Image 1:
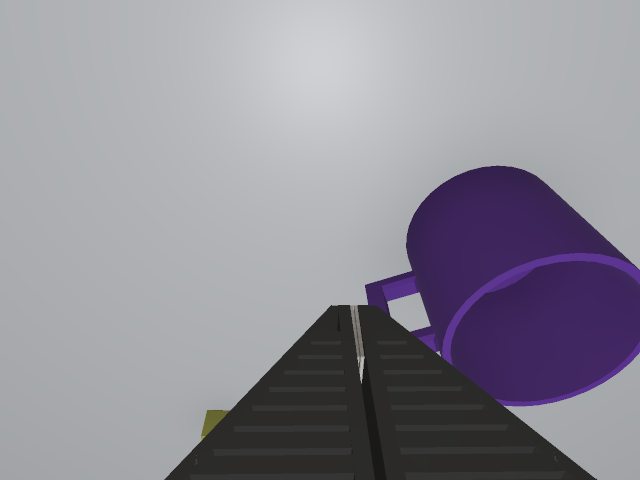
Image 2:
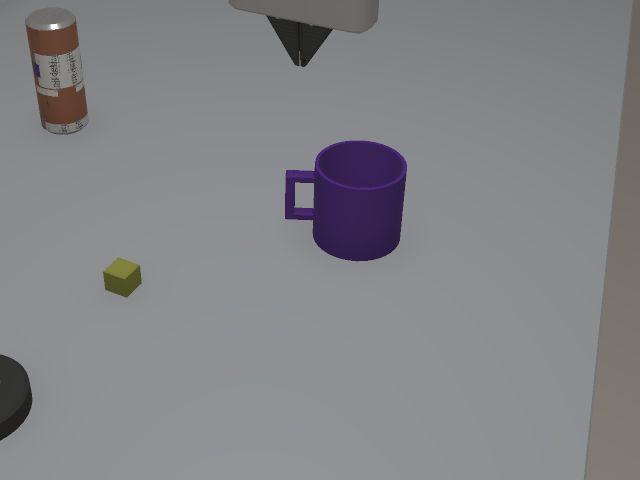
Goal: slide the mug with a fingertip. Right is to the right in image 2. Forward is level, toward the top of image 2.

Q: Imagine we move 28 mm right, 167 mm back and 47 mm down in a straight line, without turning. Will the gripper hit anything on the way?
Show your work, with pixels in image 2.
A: Path of the gripper's tip: [301, 64] to [329, 200]
Height above the table: 138 mm to 92 mm
Nothing is in the way.
Answer: No.
